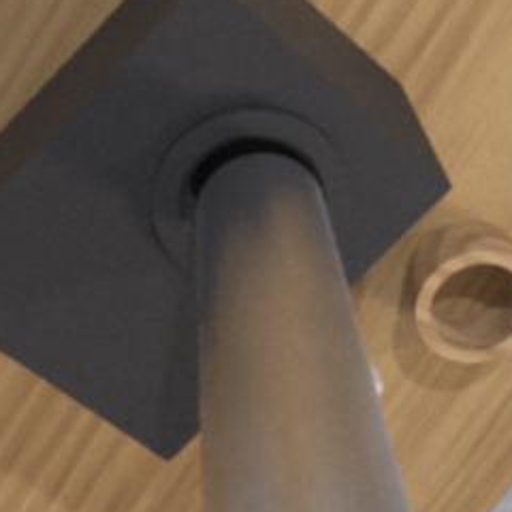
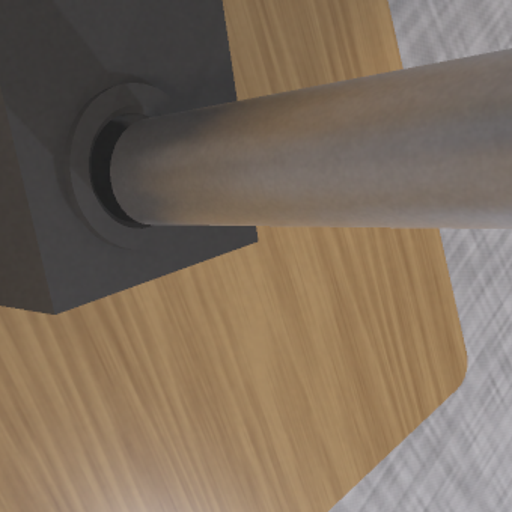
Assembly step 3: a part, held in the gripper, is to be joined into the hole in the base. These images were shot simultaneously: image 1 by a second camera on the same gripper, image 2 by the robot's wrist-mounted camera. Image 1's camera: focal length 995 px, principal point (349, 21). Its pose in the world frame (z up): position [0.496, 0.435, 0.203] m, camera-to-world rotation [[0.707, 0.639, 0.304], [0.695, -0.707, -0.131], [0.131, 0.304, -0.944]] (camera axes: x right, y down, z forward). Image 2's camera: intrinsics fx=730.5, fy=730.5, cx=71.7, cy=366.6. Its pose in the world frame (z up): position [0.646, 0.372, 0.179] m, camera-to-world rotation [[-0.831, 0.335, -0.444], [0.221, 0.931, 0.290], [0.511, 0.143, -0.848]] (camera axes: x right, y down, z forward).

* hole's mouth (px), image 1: (252, 201)
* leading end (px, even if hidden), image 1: (259, 206)
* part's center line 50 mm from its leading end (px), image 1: (288, 402)
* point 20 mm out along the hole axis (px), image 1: (257, 265)
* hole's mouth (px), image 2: (139, 167)
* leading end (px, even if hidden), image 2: (147, 172)
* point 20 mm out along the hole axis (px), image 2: (203, 158)
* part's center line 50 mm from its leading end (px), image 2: (353, 154)
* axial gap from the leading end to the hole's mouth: 2.8 mm
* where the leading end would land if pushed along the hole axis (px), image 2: (139, 173)
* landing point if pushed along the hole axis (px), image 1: (258, 198)
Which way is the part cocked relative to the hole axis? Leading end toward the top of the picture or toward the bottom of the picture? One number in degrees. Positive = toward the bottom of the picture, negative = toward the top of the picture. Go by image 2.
-2
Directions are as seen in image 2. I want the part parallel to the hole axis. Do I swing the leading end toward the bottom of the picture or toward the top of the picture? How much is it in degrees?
down, 2°
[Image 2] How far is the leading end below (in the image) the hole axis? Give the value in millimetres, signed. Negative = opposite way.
1.2
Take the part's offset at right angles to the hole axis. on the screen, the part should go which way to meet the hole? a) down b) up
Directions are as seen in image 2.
b
